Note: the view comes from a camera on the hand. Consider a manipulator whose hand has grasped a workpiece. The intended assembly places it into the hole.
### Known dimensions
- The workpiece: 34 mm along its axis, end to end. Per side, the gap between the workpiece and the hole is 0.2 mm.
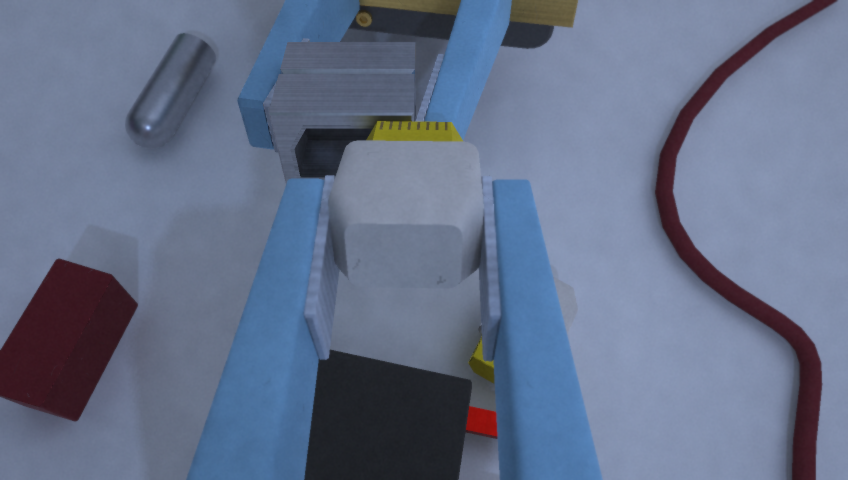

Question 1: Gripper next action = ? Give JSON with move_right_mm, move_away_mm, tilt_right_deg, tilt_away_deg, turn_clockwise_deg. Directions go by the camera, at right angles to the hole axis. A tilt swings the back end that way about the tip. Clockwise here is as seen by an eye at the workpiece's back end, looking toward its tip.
{"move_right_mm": -13.0, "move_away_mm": 4.7, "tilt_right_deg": 3, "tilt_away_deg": 15, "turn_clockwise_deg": 0}
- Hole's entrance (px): (346, 153)
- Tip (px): (414, 151)
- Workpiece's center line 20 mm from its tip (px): (409, 205)
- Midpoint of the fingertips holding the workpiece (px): (409, 201)
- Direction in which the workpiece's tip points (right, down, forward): [0.03, -0.56, 0.83]
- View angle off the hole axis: 42°
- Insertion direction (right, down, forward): [0.00, -0.76, 0.65]
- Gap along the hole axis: 3 mm
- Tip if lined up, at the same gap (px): (344, 163)
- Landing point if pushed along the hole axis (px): (415, 141)
